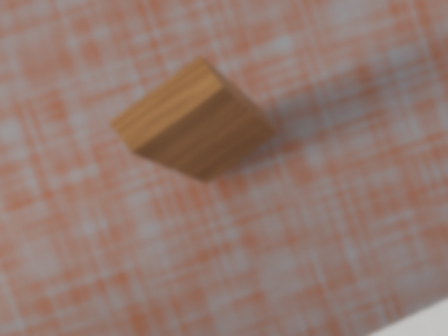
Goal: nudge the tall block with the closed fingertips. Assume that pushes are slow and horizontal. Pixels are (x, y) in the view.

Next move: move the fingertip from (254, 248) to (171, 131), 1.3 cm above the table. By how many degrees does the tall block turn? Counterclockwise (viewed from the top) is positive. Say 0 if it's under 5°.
-60

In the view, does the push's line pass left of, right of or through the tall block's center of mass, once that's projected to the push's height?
Left of it

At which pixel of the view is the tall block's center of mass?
(204, 128)

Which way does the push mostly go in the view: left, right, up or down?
up
